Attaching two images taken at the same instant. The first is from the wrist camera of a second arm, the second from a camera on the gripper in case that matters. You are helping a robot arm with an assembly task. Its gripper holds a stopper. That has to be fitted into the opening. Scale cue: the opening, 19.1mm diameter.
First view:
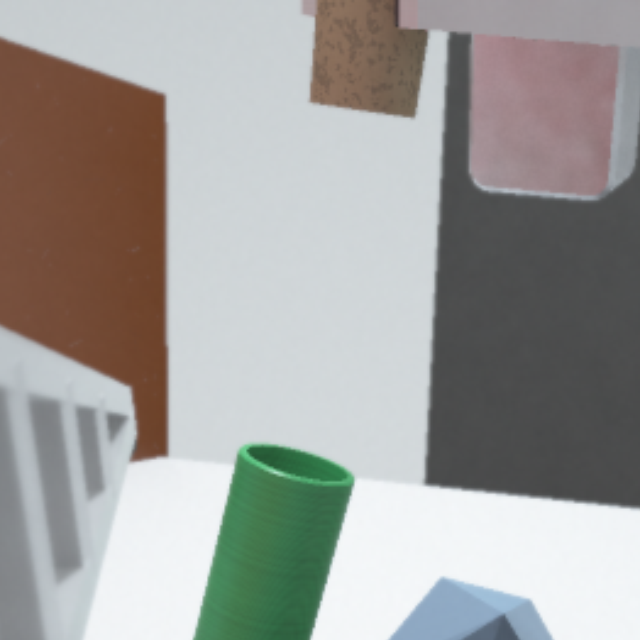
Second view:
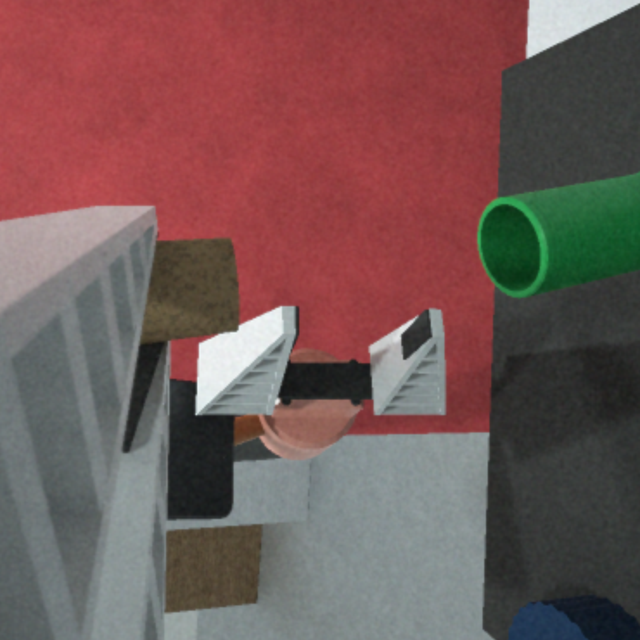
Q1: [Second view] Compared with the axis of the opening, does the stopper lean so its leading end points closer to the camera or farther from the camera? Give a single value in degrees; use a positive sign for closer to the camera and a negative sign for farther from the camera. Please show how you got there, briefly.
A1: If it were straight, the stopper would be seen about 77° from end-on
It's seen about 84° from end-on
Its tail end leans 84 - 77 = 7° farther from the camera, so its leading end points closer to the camera
Final answer: 7
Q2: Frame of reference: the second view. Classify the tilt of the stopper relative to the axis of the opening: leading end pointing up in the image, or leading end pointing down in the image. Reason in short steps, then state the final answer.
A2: Leading end at (233, 284)
10 mm back along its center line: (178, 289)
If it were straight, that would be at (180, 294)
The difference has a component of 5.8 px up in the image
At about 5.48 px/mm, that's 5.8 / 5.48 = 1.1 mm
Its tail end leans asin(1.1 / 10) = 6° that way, so its leading end points down in the image
Final answer: down
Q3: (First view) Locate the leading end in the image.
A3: (362, 110)
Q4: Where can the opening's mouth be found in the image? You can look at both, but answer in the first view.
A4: (297, 462)
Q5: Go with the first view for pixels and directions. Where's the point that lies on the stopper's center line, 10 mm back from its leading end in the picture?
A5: (370, 43)
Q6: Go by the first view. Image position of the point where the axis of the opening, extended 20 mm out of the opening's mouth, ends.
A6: (325, 356)
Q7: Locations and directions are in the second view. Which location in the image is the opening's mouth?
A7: (508, 247)
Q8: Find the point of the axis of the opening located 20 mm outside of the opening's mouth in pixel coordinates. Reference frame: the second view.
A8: (429, 264)
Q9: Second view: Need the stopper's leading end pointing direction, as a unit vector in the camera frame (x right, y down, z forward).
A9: [0.98, -0.07, 0.21]
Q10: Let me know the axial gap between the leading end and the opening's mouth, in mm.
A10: 60.7 mm
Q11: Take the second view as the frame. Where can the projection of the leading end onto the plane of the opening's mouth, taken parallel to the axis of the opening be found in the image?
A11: (498, 232)
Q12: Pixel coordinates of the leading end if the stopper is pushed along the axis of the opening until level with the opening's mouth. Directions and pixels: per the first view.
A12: (275, 458)
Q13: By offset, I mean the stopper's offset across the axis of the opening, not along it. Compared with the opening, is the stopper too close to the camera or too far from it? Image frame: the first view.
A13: Too close
